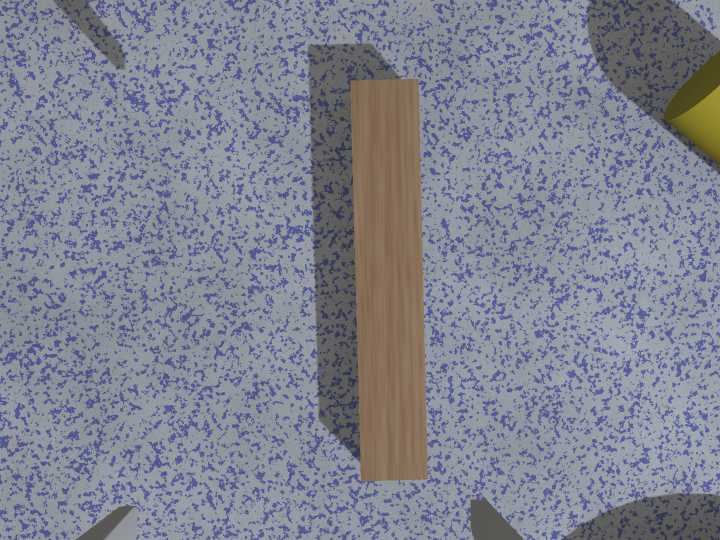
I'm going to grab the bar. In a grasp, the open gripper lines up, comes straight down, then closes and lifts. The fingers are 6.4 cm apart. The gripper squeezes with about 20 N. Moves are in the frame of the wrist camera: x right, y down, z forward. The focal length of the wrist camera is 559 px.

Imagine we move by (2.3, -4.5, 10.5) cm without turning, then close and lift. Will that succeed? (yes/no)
yes
